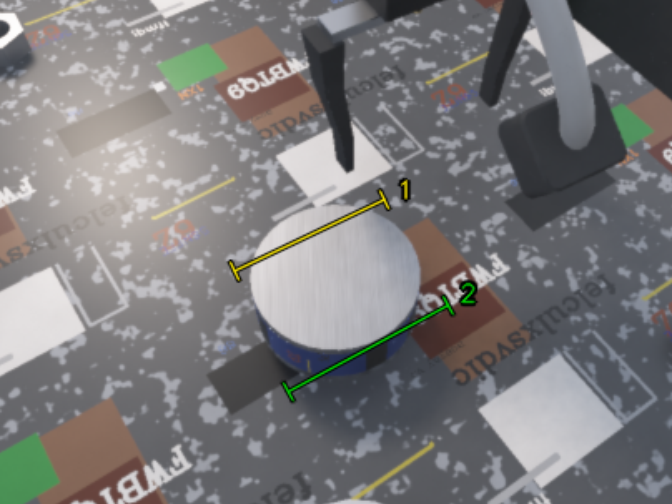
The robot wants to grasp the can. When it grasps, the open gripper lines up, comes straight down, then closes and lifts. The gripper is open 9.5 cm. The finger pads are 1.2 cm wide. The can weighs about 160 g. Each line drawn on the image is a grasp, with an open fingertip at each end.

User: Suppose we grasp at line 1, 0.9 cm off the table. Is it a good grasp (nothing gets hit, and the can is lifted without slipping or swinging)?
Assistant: No
